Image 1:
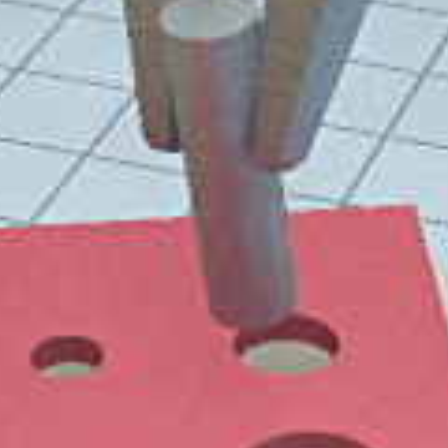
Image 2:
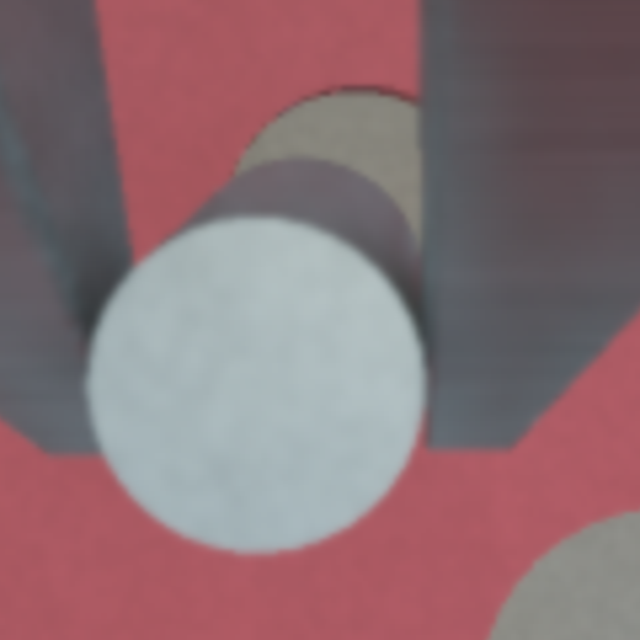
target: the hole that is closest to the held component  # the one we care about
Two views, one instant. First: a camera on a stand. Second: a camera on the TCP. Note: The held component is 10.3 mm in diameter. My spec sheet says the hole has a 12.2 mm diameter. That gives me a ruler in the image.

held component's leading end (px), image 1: (253, 301)
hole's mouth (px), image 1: (286, 343)
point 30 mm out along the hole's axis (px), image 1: (287, 118)
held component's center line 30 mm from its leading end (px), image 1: (219, 80)
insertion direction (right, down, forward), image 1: [0.01, 0.81, 0.58]
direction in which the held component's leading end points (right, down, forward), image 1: [0.12, 0.77, 0.62]
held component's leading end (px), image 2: (301, 280)
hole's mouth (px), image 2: (361, 224)
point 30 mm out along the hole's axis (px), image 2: (409, 189)
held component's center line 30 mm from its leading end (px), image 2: (268, 357)
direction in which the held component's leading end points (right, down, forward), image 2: [0.01, -0.19, 0.98]
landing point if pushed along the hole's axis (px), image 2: (295, 284)
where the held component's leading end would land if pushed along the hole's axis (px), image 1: (253, 348)
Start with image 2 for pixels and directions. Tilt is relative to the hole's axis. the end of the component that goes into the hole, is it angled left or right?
right
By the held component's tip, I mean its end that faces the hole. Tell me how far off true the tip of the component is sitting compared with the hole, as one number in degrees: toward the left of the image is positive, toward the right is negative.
-4°
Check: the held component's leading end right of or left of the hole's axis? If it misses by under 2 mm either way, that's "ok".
left
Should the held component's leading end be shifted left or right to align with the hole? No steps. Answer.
right
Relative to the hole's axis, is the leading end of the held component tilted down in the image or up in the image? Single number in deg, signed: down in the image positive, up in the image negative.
-6
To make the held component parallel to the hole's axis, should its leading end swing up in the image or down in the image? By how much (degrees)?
down, 6°
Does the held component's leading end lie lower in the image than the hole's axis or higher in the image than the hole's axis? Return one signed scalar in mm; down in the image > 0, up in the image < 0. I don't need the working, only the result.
+2.7
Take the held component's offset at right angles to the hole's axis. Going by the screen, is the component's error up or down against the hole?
The error is down on the screen.
